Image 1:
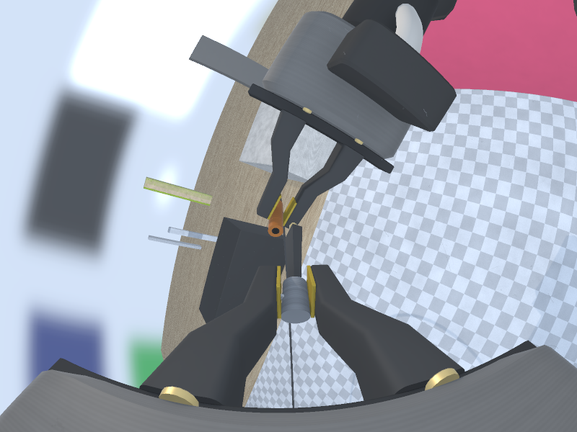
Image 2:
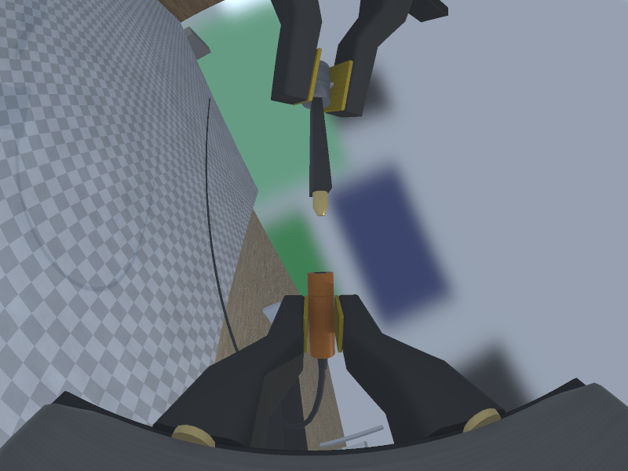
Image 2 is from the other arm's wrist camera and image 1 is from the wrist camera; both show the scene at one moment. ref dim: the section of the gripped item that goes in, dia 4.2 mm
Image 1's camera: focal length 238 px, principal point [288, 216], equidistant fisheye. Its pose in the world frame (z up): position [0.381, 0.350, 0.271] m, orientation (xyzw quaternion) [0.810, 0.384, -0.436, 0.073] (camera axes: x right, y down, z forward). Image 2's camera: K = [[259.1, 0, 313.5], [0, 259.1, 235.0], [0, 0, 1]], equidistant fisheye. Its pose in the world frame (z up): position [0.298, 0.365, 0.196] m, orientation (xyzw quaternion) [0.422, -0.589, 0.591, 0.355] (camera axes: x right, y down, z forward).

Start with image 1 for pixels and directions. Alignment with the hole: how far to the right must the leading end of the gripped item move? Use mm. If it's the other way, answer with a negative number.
-10
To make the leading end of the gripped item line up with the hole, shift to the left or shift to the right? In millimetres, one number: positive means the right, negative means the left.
-10
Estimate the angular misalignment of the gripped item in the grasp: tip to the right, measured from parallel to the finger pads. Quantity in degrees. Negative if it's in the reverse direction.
1.4
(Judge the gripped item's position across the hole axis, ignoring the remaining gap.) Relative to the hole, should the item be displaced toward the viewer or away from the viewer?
Away from the viewer
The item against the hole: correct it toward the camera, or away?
away
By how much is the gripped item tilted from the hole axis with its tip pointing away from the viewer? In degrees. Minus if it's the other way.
-2.8
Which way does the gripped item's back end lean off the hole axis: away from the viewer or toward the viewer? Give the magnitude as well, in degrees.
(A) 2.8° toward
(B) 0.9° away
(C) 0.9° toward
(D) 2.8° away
D
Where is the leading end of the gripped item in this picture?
[293, 223]
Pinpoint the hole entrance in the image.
[275, 231]
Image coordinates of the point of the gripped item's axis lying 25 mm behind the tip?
[294, 261]
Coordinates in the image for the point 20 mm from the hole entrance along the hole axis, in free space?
[274, 253]
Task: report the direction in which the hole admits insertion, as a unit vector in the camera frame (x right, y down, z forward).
[-0.02, -0.56, 0.83]
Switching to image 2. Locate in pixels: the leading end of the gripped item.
[320, 215]
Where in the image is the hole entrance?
[320, 272]
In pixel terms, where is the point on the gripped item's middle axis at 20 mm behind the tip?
[318, 148]
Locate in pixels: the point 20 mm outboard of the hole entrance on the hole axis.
[318, 215]
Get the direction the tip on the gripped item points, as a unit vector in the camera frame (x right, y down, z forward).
[0.03, 0.99, -0.11]
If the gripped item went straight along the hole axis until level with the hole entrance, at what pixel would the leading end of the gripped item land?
[322, 279]
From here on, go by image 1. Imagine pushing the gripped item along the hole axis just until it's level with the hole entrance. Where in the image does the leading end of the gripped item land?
[292, 205]
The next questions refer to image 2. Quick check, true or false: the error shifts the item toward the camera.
True
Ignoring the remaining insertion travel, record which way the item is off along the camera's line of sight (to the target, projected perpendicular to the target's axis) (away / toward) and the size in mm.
Toward, 20 mm
